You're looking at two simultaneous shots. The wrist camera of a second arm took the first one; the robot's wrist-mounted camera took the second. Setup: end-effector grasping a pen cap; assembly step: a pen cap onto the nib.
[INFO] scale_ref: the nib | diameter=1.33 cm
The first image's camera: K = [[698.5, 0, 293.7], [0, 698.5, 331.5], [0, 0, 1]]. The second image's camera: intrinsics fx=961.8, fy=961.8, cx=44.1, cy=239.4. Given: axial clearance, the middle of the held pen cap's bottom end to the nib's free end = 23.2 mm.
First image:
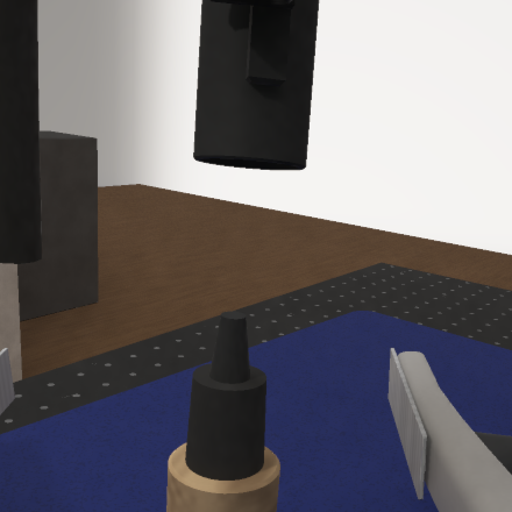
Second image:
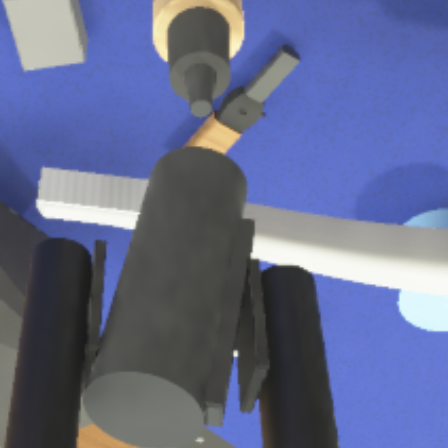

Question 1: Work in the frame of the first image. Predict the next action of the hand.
Swing the pen cap's tail end 10° closer to the camera, pivoting on its leading end. Shift the pen cap 1 mm left and 1 mm closer to the camera. Then slide it straight on.
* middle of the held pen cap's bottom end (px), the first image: (249,164)
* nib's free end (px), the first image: (233,315)
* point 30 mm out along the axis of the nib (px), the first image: (245,116)
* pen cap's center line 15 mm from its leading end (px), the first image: (257,58)
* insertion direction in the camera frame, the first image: [-0.08, 0.94, 0.32]
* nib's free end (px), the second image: (201,108)
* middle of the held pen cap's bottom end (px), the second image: (198,184)
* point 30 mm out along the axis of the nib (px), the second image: (205,216)
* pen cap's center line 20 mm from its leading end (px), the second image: (179,264)
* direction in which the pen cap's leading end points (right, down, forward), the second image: [0.27, -0.67, 0.69]
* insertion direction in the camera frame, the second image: [0.09, -0.70, 0.71]
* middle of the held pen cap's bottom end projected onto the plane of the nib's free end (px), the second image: (195,103)
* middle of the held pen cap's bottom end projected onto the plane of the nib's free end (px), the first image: (240,313)
